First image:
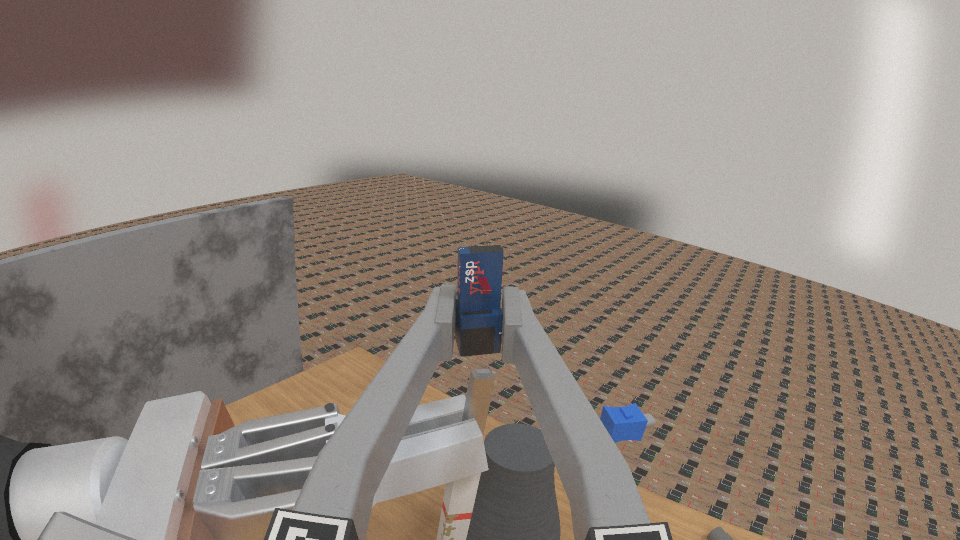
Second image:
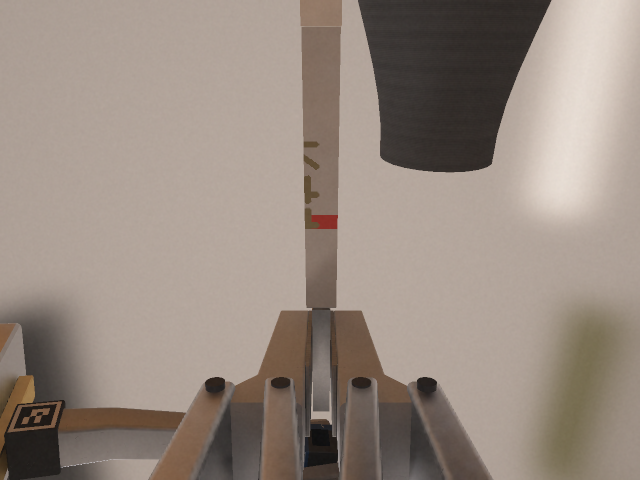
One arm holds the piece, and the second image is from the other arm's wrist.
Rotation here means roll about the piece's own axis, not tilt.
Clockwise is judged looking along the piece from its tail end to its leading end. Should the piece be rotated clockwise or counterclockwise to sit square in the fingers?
clockwise
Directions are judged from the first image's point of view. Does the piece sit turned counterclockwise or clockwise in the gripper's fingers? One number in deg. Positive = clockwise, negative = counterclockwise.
-13
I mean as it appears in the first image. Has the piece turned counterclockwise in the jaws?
yes
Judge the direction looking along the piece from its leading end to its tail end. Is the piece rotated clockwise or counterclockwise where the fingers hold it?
clockwise
